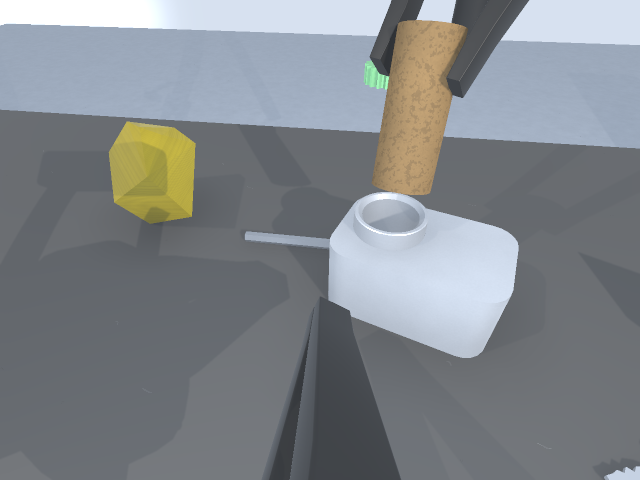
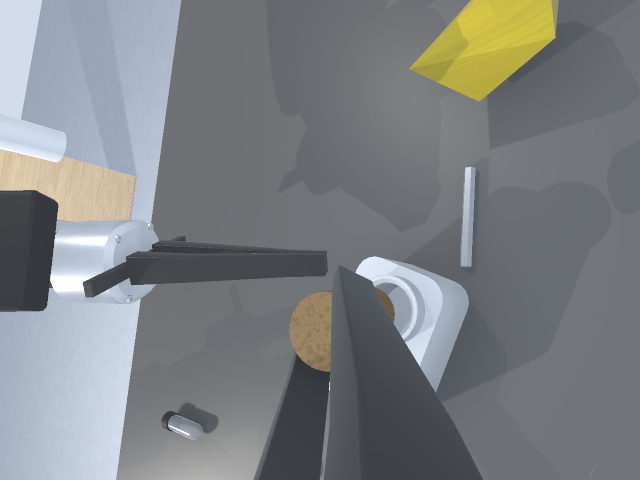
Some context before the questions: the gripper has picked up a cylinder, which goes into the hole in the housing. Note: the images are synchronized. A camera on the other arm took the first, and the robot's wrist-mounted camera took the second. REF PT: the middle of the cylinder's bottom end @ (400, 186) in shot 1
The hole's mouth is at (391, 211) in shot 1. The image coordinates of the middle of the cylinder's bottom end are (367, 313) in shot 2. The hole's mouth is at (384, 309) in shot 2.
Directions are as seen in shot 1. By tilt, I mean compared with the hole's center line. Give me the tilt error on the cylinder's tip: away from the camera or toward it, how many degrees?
Toward the camera, 19°

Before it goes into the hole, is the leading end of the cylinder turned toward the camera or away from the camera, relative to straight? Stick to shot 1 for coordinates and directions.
toward

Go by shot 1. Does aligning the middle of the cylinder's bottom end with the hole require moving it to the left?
yes

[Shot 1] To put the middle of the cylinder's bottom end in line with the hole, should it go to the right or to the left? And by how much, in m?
left, 0.0023 m
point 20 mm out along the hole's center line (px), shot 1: (397, 174)
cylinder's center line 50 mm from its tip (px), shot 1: (425, 62)
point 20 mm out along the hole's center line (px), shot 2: (363, 308)
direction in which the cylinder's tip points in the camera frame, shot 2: [0.34, 0.08, 0.94]
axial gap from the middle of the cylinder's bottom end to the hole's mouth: 0.0147 m
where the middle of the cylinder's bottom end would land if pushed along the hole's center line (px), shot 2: (382, 313)
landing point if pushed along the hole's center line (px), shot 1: (396, 213)

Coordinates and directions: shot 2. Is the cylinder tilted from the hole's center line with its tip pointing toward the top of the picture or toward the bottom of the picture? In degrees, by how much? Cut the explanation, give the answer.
up, 5°

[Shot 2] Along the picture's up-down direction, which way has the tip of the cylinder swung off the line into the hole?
Upward

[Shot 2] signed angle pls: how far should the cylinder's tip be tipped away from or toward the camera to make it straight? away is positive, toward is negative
-18°

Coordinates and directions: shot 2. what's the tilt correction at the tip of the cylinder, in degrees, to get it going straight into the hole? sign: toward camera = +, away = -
+18°
